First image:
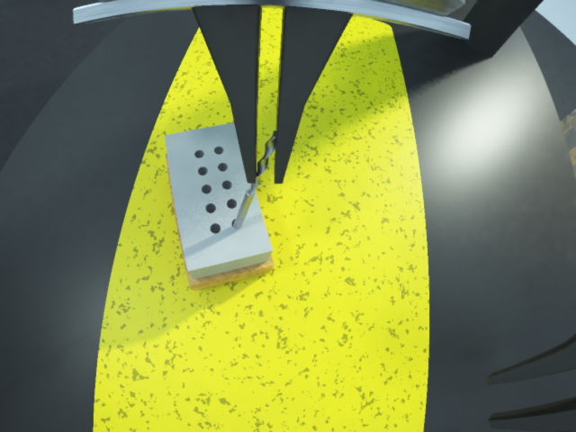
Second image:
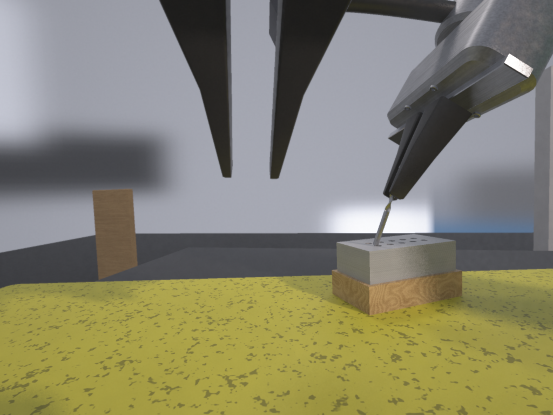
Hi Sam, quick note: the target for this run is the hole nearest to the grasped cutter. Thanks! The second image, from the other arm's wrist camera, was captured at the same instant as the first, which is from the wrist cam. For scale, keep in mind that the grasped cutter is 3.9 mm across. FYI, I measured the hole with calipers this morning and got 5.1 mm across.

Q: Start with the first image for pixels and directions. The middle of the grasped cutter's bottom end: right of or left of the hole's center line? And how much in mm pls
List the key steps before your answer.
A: Leading end at [237, 226], hole at [236, 223]
Gap along the axis ≈ 0.7 mm
Pushed straight in, it lands at [236, 227]
Its miss has a component of 0.3 px right
Scale that way ≈ 2.09 px/mm
Offset = 0.3 / 2.09 = 0.1 mm
Answer: right, 0.1 mm
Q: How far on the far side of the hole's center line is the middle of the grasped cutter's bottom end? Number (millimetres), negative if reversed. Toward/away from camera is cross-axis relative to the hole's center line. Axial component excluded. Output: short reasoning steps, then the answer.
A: The first image: leading end at [237, 226], hole at [236, 223]
The second image: leading end at [375, 244], hole at [377, 245]
Let g be the gap along the axis, d the offset away from the first image's camera, and s the offset to the right in the first image
s ≈ 0.2 mm
In the first image it looks -1.6 mm out along the axis: 0.34 g + 0.94 d = -1.6
In the second image it looks 0.5 mm out along the axis: 0.98 g + 0.06 d - 0.17 s = 0.5
Solving: g = 0.7 mm, d = -1.9 mm
Answer: -1.9
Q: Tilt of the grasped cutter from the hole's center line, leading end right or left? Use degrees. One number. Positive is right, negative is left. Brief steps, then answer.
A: Leading end at [237, 226]
50 mm back along its center line: [269, 148]
If it were straight, that would be at [241, 176]
The difference has a component of 26.0 px right
At about 2.93 px/mm, that's 26.0 / 2.93 = 8.9 mm
Its back end leans asin(8.9 / 50) = 10° that way, so its leading end points left
Answer: -10
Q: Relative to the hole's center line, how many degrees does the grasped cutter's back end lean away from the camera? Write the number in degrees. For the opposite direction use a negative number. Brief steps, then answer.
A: Leading end at [237, 226]
50 mm back along its center line: [269, 148]
If it were straight, that would be at [241, 176]
The difference has a component of 34.4 px farther from the camera
At about 2.5 px/mm, that's 34.4 / 2.5 = 13.8 mm
Its back end leans asin(13.8 / 50) = 16° that way, so its leading end points closer to the camera
Answer: 16
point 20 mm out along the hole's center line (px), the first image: [238, 207]
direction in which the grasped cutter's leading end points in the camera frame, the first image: [-0.36, 0.59, 0.72]
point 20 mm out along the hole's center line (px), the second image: [377, 217]
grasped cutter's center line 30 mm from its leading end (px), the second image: [389, 204]
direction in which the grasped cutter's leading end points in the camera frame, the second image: [-0.25, 0.94, 0.22]
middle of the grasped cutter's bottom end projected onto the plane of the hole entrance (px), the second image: [375, 245]
